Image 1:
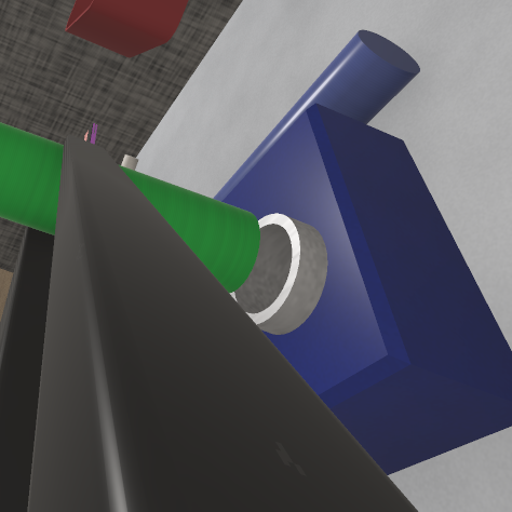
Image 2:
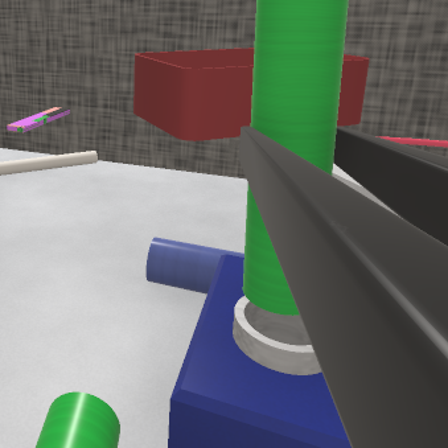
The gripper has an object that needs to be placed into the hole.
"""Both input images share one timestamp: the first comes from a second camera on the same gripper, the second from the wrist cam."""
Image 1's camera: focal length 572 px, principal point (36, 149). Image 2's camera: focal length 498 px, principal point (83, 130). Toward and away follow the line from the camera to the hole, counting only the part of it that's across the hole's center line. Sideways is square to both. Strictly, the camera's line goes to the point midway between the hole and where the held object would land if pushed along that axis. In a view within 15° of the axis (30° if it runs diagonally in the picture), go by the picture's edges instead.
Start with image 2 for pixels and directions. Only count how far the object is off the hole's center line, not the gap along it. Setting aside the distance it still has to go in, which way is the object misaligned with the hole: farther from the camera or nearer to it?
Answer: Farther
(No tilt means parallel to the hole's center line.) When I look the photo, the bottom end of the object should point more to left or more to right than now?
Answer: left
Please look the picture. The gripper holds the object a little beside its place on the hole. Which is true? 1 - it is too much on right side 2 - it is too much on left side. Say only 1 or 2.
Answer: 2
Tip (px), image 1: (235, 251)
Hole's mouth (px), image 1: (261, 267)
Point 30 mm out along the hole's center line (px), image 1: (130, 217)
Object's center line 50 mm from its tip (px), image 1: (13, 174)
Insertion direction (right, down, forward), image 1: [0.92, 0.36, 0.13]
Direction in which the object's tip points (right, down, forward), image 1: [0.94, 0.33, 0.11]
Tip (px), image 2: (280, 293)
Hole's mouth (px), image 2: (284, 318)
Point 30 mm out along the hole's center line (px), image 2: (298, 206)
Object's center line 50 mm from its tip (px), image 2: (294, 97)
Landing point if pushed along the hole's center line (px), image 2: (278, 309)
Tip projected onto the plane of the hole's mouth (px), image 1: (254, 259)
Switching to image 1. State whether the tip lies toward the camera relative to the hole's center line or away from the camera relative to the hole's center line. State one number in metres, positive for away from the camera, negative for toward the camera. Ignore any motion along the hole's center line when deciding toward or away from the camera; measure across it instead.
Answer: 0.004
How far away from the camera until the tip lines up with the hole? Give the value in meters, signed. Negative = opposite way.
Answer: -0.004
